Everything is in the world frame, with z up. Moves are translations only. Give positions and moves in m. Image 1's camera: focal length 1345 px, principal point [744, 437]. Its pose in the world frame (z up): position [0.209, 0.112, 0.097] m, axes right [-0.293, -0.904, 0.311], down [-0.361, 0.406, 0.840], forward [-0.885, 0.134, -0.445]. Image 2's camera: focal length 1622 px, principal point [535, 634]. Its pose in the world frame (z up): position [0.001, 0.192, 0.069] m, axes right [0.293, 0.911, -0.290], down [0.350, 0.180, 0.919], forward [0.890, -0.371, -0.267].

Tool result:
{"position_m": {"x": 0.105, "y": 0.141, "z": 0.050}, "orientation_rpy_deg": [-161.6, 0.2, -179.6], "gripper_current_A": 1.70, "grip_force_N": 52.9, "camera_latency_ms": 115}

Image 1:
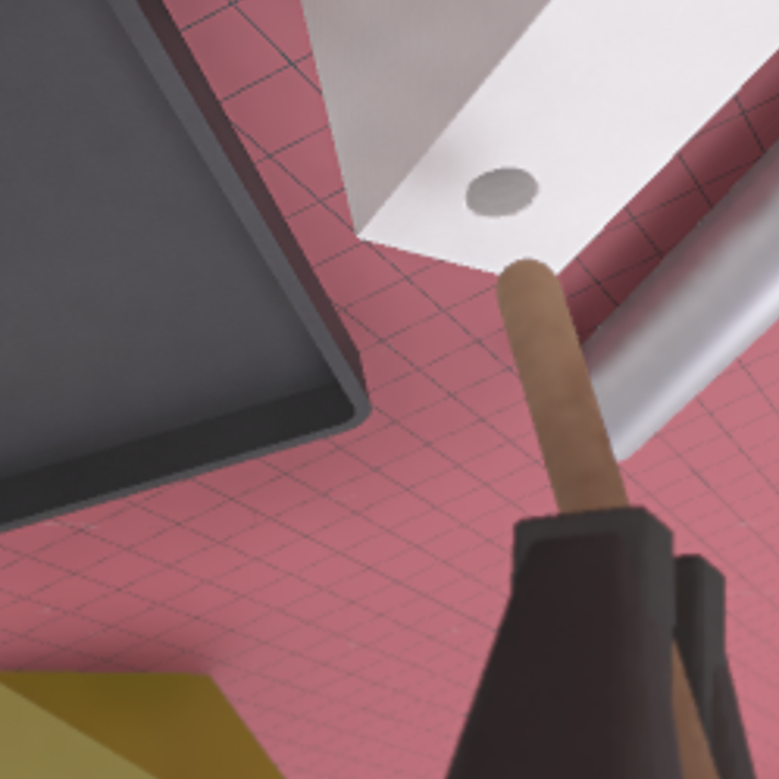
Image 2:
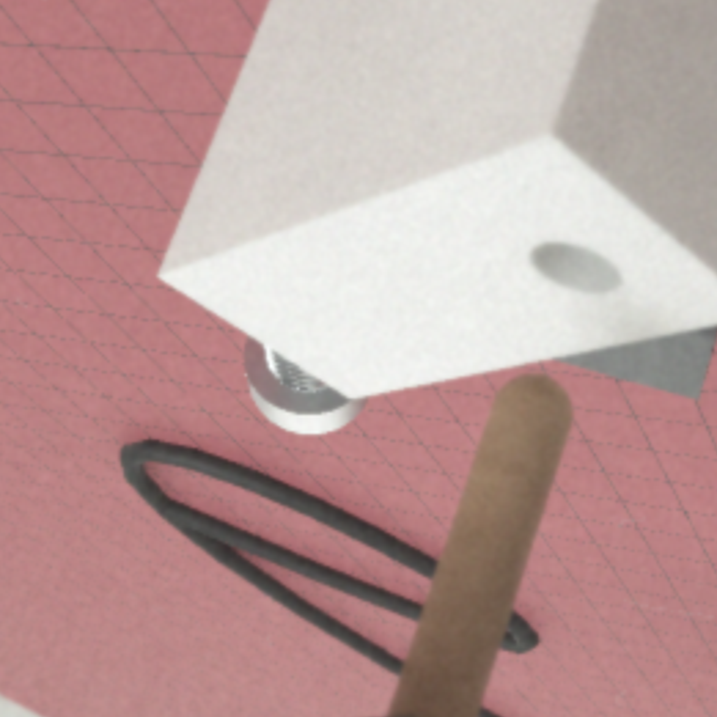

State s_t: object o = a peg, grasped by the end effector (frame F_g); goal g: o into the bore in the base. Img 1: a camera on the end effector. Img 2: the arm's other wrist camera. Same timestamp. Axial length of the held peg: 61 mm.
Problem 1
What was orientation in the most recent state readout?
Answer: [-161.6, 0.2, -179.6]

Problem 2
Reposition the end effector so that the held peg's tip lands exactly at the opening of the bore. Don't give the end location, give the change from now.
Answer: {"x": 0.000, "y": 0.000, "z": -0.009}
